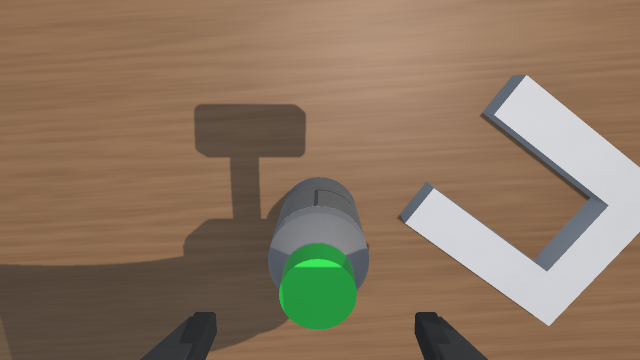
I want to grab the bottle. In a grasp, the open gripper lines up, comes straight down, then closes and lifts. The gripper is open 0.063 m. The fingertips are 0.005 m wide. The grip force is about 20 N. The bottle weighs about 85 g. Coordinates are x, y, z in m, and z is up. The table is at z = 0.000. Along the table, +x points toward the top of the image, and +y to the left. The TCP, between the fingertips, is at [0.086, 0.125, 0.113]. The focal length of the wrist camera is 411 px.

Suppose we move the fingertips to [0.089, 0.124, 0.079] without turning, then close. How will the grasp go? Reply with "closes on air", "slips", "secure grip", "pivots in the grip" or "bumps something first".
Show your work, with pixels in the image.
Open fingertips: [239, 267] and [397, 267]
Their height above the table: 0.079 m
Way in: clear.
The fingers overlap it by 0.017 m from their tips.
Width at the pads: 0.027 m
Once gripped, the pads press on it head-on.
Weight: about 85 g
Center of mass: [318, 239], 0.003 m horizontally from the middle of where it's gripped
The pads can hold that.
Answer: secure grip
